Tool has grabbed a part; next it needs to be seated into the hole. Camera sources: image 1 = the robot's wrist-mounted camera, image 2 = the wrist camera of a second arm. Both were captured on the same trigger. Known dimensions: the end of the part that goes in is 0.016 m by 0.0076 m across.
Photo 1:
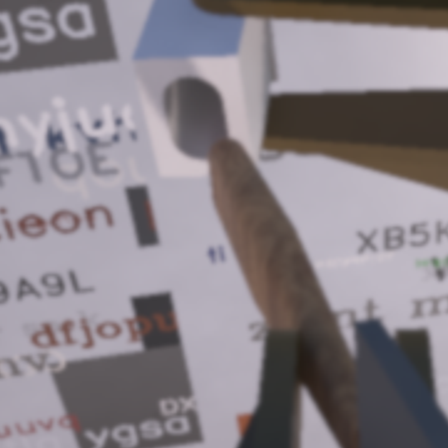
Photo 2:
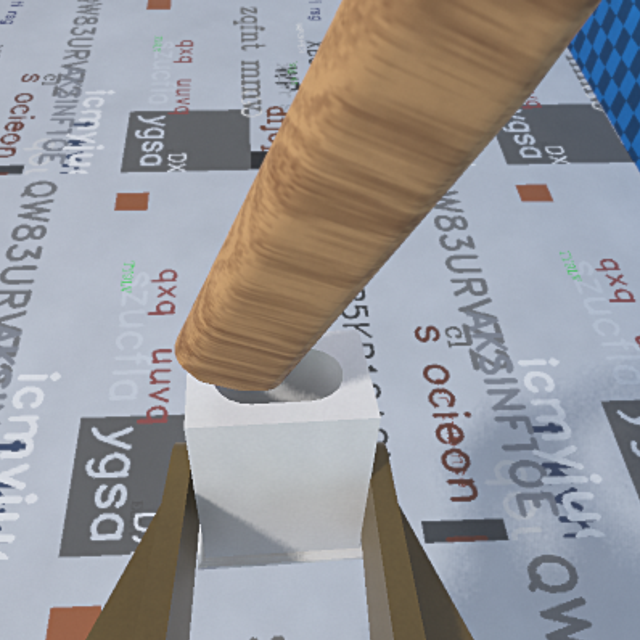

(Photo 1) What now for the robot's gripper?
Tilt the part's back end 10 degrees left and 26 degrees to the far side, pivoting on its leading end. Twist it 3 degrees counterclockwise, as seen from its back end. Shift the part 8.1 mm left and 6.1 mm to the near side. Then guide it straight in.
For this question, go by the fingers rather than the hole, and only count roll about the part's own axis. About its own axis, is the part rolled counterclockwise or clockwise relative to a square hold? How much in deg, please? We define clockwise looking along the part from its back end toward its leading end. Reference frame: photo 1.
counterclockwise, 3 degrees
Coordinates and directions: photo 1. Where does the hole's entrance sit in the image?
(196, 119)
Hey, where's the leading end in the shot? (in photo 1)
(226, 172)
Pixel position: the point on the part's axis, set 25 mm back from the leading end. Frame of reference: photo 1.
(245, 209)
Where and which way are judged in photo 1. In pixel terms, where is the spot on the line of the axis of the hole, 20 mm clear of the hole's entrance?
(180, 183)
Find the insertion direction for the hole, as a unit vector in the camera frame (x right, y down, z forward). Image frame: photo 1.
[0.03, -0.69, 0.73]
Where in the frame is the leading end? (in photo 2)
(222, 372)
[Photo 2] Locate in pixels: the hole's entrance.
(278, 375)
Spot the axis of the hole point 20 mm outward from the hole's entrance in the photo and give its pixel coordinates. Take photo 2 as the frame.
(278, 267)
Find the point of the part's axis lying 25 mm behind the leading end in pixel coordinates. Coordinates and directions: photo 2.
(292, 268)
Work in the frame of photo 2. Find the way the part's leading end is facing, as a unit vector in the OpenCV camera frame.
[-0.38, 0.44, 0.81]
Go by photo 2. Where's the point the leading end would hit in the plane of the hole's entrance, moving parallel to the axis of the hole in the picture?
(225, 403)
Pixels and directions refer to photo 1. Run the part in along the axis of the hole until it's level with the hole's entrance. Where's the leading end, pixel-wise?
(230, 152)
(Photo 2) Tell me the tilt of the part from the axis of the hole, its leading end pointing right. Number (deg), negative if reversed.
-21
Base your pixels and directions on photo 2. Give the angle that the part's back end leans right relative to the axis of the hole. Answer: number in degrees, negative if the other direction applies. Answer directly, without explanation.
21
